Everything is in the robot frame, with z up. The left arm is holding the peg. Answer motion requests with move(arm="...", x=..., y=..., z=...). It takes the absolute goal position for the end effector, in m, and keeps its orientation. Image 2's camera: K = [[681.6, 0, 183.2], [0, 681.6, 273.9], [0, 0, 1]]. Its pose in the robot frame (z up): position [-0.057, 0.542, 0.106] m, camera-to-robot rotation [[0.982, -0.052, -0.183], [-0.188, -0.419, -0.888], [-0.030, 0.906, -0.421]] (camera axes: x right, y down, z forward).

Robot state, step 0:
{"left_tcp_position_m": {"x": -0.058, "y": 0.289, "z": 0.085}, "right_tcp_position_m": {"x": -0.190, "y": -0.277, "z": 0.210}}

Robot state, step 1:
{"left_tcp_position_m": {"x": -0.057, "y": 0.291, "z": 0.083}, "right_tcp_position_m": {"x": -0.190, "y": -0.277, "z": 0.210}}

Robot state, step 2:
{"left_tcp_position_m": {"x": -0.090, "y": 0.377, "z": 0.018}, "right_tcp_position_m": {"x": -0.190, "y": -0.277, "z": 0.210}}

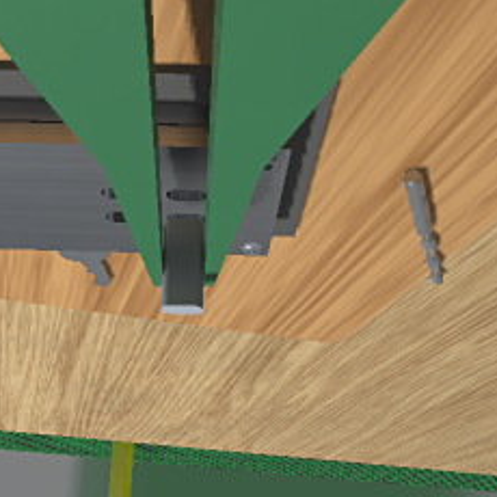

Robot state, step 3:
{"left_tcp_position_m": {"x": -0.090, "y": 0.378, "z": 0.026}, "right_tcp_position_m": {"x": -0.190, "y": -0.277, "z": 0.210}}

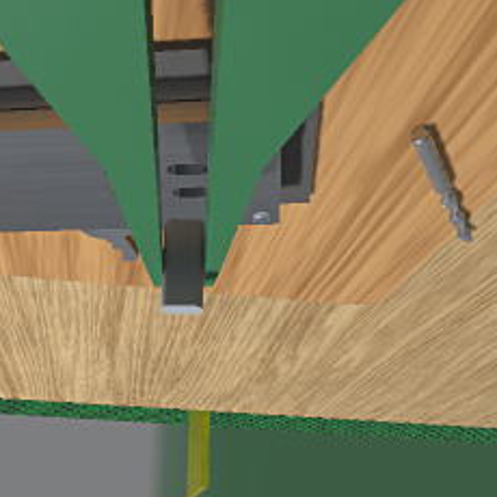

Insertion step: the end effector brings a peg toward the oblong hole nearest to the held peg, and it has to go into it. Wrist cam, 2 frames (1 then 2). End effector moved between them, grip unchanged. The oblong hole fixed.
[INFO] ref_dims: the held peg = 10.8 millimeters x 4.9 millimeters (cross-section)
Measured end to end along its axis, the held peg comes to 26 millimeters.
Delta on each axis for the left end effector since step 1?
{"x": -0.033, "y": 0.087, "z": -0.057}
